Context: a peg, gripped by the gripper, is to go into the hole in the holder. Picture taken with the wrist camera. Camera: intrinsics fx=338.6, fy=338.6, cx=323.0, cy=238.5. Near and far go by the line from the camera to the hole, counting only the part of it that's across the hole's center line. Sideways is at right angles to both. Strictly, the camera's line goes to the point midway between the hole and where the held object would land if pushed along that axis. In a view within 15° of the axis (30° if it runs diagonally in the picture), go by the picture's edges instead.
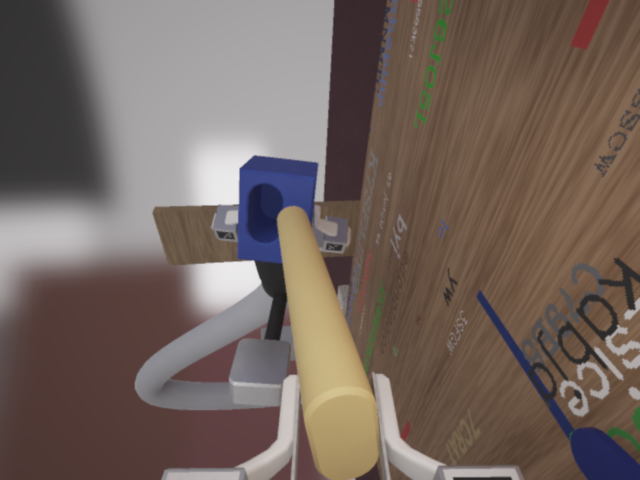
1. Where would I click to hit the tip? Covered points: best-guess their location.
(295, 233)
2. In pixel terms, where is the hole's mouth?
(264, 215)
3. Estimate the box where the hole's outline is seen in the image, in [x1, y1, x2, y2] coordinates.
[247, 184, 282, 243]
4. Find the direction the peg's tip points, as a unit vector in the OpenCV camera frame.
[-0.17, -0.41, 0.89]
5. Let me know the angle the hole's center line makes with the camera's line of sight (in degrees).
22.1 degrees
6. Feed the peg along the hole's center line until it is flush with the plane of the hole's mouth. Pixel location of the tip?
(295, 230)
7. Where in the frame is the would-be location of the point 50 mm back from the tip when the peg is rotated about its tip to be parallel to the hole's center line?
(285, 276)
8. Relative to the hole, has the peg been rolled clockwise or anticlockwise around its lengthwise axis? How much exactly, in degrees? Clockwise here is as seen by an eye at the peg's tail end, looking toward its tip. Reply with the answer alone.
anticlockwise, 14.7 degrees
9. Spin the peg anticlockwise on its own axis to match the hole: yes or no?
no
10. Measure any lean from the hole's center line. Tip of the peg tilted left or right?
Left
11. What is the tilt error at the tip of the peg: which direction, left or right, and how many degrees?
Left, 10.2°
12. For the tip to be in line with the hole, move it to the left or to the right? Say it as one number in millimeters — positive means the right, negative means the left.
-20
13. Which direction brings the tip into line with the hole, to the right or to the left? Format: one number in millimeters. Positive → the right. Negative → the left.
-20
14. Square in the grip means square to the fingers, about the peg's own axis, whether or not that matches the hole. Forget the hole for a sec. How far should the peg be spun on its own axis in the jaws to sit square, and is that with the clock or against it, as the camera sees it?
7.2 degrees with the clock
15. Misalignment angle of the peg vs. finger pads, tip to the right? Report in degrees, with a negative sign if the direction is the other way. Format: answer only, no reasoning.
-9.7
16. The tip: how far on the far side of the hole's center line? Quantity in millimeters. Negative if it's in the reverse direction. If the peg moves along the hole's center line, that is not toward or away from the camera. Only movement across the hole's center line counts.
3
